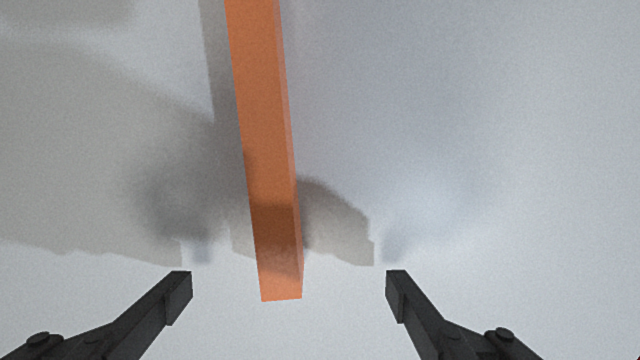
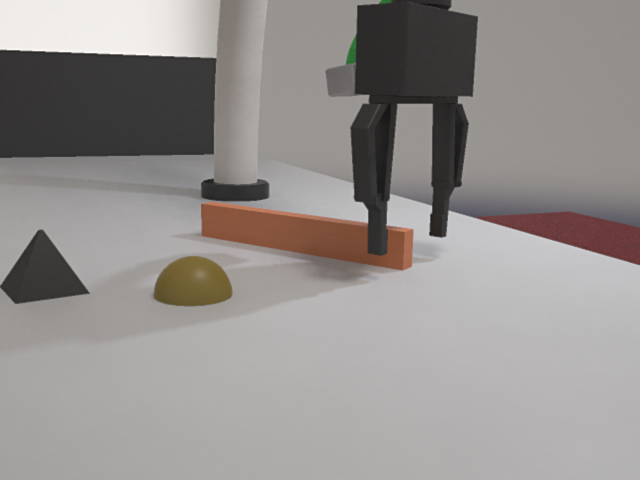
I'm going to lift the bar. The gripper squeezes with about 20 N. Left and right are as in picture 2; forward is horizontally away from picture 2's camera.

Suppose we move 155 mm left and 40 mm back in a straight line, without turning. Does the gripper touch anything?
Yes
